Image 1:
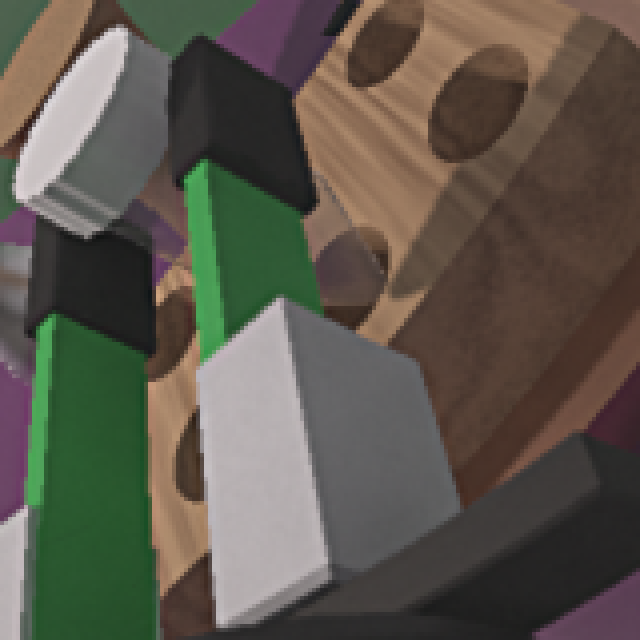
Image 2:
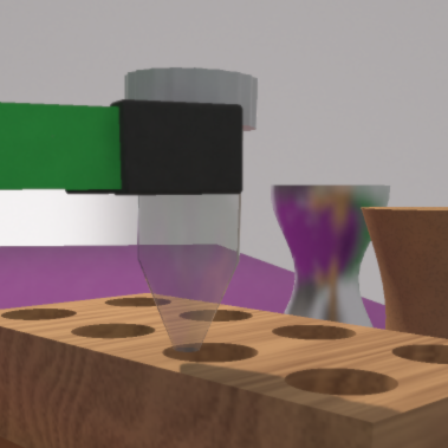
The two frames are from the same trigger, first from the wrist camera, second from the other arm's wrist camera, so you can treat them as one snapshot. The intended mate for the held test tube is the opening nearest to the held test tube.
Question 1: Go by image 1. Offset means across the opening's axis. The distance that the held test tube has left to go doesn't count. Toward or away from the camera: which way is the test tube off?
Toward the camera

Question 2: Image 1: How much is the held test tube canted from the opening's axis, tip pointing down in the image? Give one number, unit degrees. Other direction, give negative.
0.8

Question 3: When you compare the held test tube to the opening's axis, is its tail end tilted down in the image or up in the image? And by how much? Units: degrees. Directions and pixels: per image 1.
up, 0.8 deg

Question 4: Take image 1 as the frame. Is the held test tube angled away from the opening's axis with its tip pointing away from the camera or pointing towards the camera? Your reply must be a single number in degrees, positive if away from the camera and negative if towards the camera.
-1.2
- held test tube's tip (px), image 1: (375, 288)
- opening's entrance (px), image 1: (342, 284)
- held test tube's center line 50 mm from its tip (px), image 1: (178, 177)
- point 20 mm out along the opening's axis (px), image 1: (273, 248)
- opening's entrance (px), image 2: (210, 351)
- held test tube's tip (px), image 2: (186, 349)
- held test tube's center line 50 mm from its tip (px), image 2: (190, 169)
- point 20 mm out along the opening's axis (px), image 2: (210, 286)
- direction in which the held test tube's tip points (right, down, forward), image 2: [-0.03, 0.98, 0.18]
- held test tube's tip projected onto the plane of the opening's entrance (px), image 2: (186, 363)
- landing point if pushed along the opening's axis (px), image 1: (388, 295)

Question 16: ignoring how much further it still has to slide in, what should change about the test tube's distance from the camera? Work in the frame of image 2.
make it farther
